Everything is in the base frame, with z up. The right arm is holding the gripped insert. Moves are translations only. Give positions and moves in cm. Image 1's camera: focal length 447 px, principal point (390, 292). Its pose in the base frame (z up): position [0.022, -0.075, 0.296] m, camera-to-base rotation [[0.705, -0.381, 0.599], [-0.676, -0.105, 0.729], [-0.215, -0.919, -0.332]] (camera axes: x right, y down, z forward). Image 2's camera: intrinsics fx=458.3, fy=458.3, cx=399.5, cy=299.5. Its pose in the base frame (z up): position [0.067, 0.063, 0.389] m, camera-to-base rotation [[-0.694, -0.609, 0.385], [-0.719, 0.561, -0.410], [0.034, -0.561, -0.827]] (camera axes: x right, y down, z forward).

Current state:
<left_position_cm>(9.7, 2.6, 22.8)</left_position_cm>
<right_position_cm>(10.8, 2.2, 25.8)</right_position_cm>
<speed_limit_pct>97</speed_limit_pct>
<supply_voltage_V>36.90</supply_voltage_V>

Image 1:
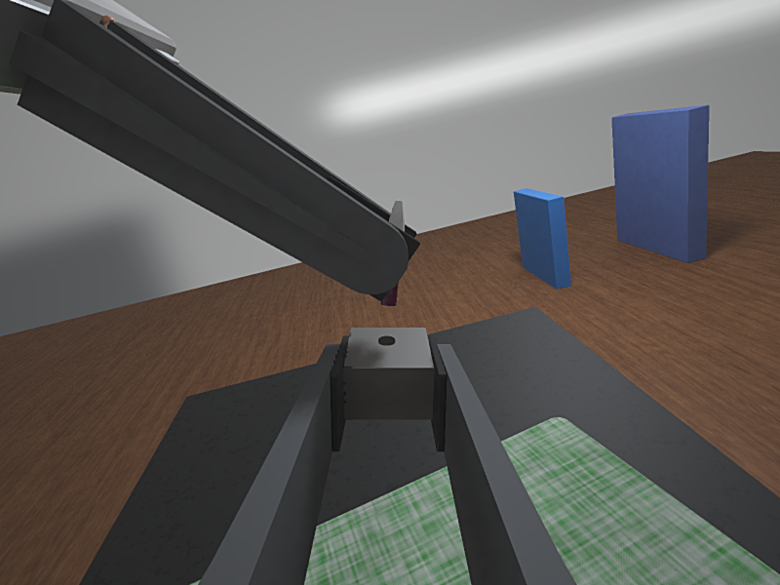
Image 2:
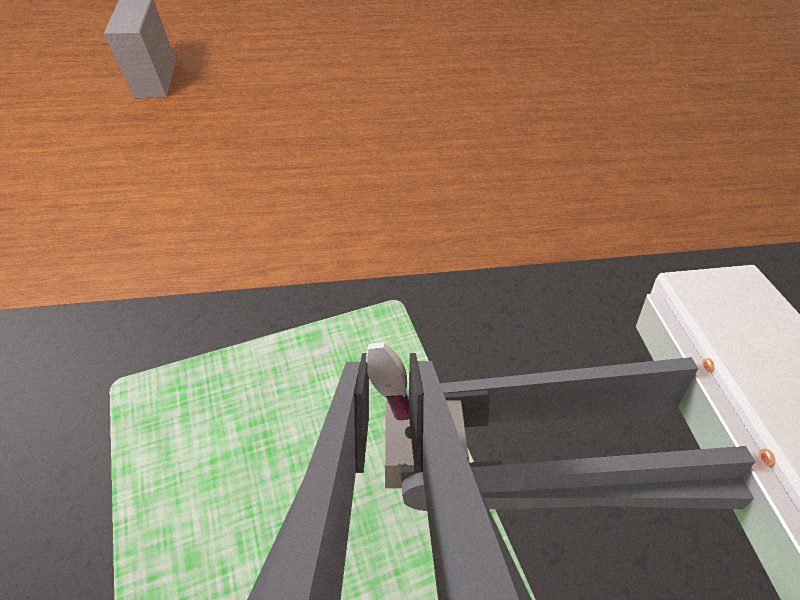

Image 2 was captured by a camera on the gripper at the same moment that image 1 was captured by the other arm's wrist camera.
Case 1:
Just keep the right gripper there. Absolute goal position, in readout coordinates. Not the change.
(10.8, 2.2, 25.8)
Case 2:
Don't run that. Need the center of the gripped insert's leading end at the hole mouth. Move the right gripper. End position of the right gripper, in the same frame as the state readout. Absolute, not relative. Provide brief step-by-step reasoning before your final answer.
Now at (10.8, 2.2, 25.8)
Move by (-0.5, -0.1, -1.0)
x: 10.8 - 0.5 = 10.3
y: 2.2 - 0.1 = 2.1
z: 25.8 - 1.0 = 24.8
So: (10.3, 2.1, 24.8)
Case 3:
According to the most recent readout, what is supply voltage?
36.90 V
